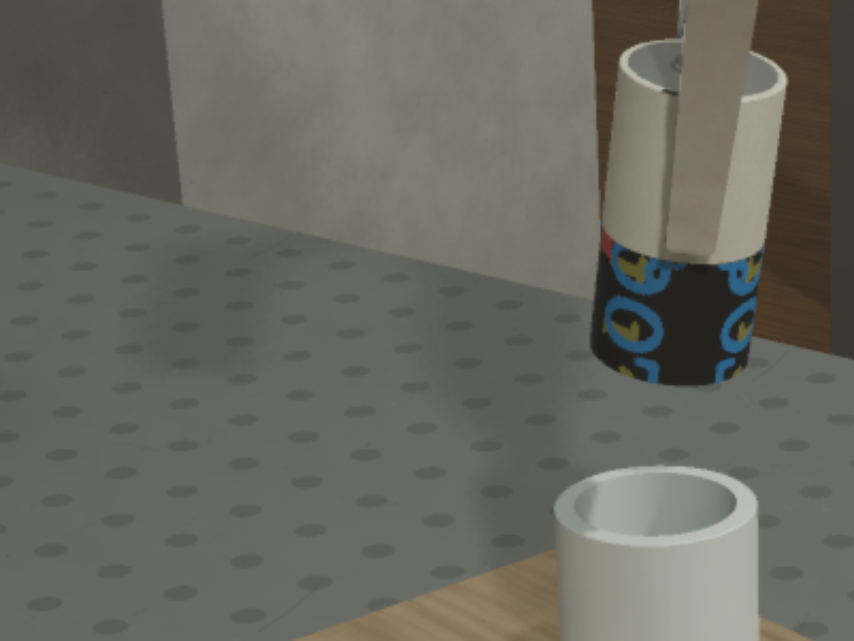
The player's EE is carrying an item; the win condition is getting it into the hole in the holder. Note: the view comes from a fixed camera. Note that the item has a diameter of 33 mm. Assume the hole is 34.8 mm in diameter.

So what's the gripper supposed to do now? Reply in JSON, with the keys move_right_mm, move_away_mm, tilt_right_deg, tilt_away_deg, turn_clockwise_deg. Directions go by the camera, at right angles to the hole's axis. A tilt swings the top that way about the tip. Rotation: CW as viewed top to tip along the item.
{"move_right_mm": -3.6, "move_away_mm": 4.6, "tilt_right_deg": -8, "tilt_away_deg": 5, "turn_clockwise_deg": 0}
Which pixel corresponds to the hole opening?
(655, 503)
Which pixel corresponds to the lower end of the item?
(668, 351)
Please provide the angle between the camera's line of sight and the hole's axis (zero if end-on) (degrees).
67 deg
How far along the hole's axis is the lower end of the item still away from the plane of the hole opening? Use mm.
35.8 mm
